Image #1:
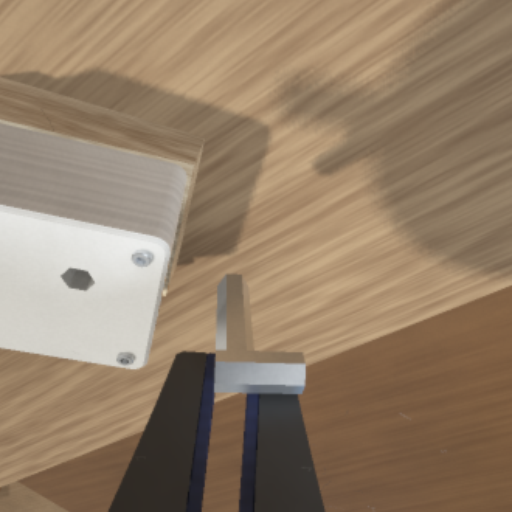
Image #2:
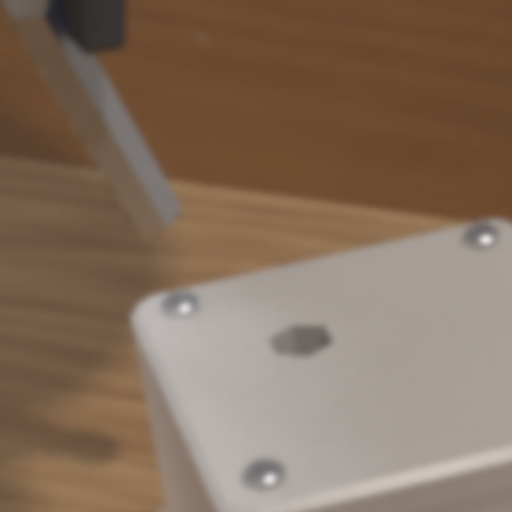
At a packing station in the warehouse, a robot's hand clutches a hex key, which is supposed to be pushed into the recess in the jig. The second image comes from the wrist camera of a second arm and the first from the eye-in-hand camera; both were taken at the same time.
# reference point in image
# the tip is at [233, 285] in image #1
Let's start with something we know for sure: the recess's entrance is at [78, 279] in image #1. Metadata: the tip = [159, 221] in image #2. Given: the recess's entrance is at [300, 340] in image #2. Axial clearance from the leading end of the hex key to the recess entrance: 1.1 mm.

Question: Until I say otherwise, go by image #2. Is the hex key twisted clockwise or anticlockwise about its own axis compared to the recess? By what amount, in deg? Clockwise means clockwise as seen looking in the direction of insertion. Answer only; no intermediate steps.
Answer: anticlockwise, 10°
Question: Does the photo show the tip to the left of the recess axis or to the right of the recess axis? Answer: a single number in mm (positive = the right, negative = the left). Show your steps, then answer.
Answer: Tip at [159, 221], recess at [300, 340]
Gap along the axis ≈ 1.1 mm
Pushed straight in, it lands at [160, 230]
Its miss has a component of 122.4 px to the left
Scale that way ≈ 8.82 px/mm
Offset = 122.4 / 8.82 = 13.9 mm
Answer: -13.9
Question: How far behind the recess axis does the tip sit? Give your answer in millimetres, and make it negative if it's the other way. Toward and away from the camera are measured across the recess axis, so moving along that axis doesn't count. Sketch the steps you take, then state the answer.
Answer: Image #2: tip at [159, 221], recess at [300, 340]
Image #1: tip at [233, 285], recess at [78, 279]
Let g be the gap along the axis, d the offset away from image #2's camera, and s the offset to the right in image #2
s ≈ -13.9 mm
In image #2 it looks 15.3 mm out along the axis: 0.88 g + 0.48 d + 0.02 s = 15.3
In image #1 it looks 30.2 mm across the axis (right is positive): 1.0 d + 0.03 s = 30.2
Solving: g = 1.0 mm, d = 30.6 mm
Answer: +30.6
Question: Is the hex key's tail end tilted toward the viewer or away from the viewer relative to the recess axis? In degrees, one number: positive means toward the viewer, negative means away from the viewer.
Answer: +4
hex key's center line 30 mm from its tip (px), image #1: [235, 366]
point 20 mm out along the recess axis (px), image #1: [48, 355]
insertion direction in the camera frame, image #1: [0.00, -0.65, 0.76]
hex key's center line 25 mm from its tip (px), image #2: [48, 32]
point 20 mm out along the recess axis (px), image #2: [278, 159]
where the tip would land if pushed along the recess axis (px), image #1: [233, 281]
